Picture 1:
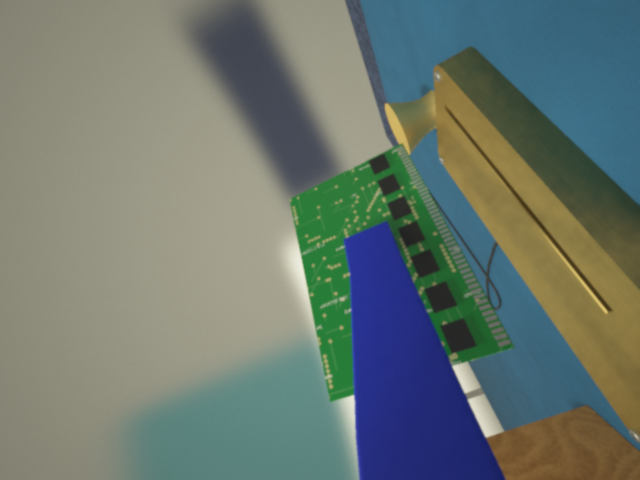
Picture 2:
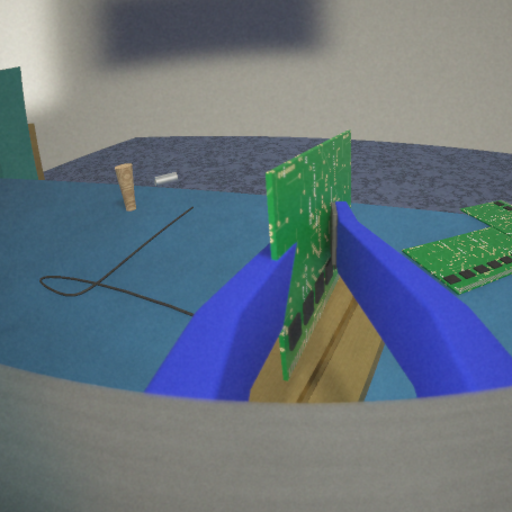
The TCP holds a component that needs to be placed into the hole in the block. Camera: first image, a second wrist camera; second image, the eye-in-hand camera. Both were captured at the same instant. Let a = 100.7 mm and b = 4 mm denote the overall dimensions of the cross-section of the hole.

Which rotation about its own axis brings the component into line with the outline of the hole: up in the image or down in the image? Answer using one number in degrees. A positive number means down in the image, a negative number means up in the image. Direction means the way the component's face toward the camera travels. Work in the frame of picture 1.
5
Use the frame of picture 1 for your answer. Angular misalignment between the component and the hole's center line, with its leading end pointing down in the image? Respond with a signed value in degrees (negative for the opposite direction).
3
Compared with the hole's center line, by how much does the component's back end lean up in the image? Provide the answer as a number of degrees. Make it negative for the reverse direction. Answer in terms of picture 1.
3
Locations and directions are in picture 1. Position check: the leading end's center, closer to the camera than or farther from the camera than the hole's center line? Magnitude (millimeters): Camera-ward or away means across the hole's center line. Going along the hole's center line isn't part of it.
1.2 mm farther
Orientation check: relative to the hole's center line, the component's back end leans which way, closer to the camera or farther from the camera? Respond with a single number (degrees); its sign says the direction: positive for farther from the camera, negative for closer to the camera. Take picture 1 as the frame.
3
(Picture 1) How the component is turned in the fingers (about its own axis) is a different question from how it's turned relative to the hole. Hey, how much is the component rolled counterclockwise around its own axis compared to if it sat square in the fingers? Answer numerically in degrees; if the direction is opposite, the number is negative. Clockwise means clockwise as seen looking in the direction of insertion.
-17
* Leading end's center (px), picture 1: [446, 223]
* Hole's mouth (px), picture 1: [508, 187]
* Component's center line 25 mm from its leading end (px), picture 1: [387, 247]
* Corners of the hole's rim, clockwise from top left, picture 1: [443, 103], [611, 309], [605, 311], [444, 109]
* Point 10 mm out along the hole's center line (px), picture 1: [483, 199]
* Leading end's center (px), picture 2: [326, 301]
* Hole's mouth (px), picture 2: [331, 346]
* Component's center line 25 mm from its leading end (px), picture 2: [324, 246]
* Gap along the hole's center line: 26.0 mm
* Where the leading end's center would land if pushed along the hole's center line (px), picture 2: [326, 347]
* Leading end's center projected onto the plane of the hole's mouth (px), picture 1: [510, 193]
